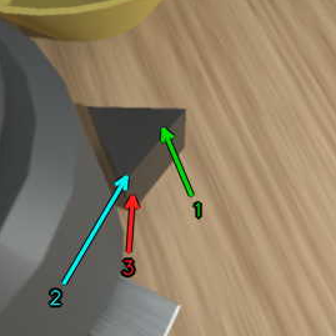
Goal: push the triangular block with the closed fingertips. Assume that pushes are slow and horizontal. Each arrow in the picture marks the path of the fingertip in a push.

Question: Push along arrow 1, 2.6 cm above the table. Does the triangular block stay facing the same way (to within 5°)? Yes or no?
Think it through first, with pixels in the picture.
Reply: The push goes from [191, 194] to [163, 129].
In the picture, it goes mostly up.
The center of mass is at [136, 151]. Projected to the push's height, it's at [134, 143].
The push's line passes right of the center of mass.
Pushing up, right of the center of mass, turns it counterclockwise.
Answer: No
